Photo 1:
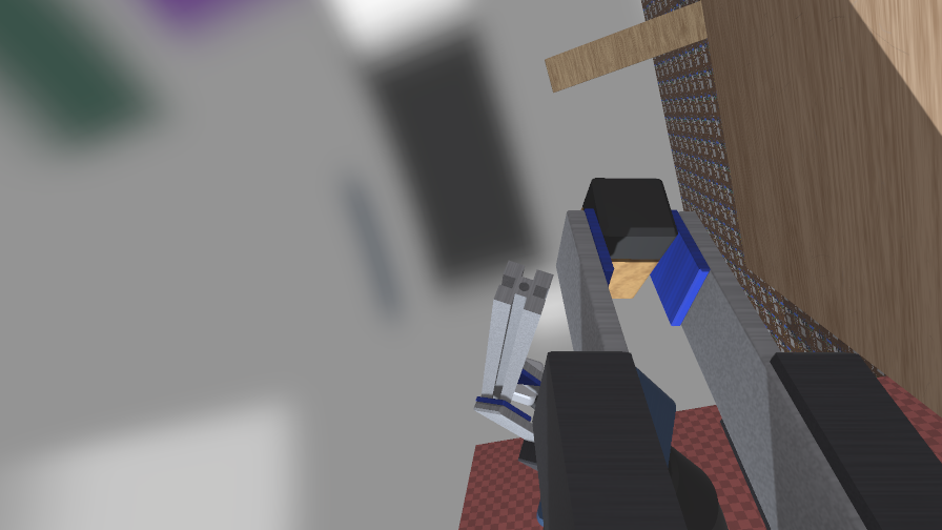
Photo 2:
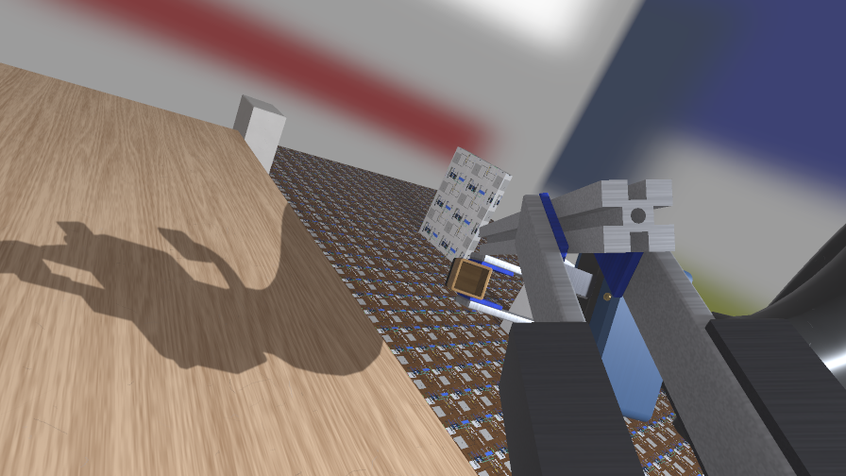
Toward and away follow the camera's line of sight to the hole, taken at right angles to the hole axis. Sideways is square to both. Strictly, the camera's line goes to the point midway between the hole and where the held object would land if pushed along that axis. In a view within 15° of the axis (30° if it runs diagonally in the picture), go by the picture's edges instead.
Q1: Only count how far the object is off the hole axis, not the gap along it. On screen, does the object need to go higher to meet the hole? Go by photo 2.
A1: No
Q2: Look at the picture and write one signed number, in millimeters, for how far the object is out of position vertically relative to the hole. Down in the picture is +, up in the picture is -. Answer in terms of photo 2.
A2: -21 mm
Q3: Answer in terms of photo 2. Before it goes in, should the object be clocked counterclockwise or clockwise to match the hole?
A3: clockwise
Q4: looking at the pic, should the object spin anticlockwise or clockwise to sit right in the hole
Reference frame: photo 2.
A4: clockwise
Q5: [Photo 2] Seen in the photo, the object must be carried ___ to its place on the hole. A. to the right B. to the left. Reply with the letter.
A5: B
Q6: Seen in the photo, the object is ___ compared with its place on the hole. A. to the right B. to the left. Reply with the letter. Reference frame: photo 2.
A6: A
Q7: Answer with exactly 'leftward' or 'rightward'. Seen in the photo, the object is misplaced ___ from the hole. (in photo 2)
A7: rightward
